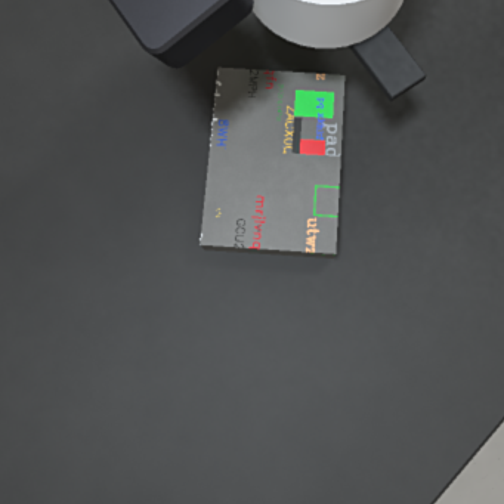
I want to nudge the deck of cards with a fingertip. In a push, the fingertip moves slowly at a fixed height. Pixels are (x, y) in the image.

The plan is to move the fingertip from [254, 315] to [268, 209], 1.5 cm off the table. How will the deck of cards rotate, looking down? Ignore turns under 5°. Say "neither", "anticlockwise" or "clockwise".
neither
